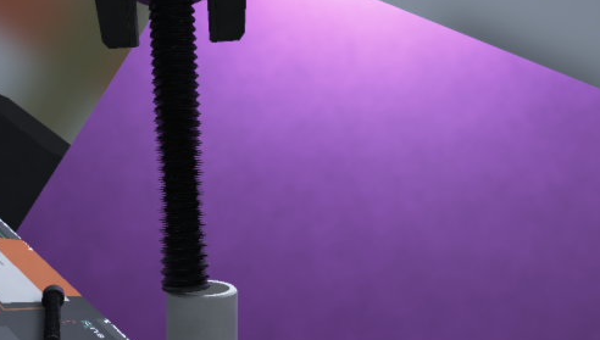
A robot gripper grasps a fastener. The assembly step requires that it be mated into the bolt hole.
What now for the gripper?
Tilt the fastener's tail end 3° to the right and 5° nearer to the camera, pivoting on its tip. Move the fastener 3.1 mm to the right and 3.1 mm further from the camera. Then push it straight in.
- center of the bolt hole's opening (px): (201, 287)
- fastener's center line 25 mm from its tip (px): (179, 160)
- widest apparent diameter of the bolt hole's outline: 56 px
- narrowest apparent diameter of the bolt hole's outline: 14 px
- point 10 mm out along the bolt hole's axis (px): (201, 237)
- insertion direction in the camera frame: [0.00, 1.00, -0.07]
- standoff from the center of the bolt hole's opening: 0.6 mm
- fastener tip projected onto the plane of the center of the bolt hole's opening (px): (186, 291)
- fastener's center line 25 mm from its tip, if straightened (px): (186, 160)
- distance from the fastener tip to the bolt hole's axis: 4.4 mm
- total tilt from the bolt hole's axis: 6°
